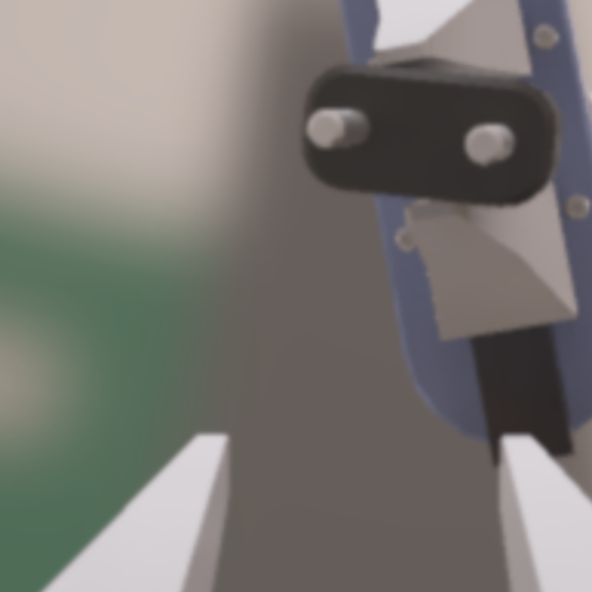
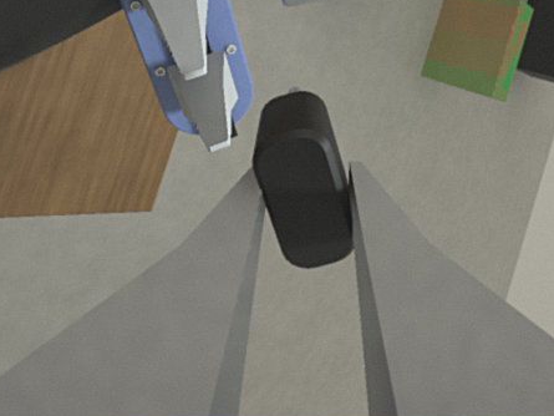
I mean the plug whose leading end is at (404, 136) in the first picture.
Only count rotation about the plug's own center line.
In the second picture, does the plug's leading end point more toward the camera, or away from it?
away
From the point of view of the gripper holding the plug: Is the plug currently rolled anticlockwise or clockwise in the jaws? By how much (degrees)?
17 degrees anticlockwise
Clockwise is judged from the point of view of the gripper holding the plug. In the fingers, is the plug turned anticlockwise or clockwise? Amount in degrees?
17 degrees anticlockwise
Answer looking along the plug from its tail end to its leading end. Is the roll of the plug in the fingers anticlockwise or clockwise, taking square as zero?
anticlockwise
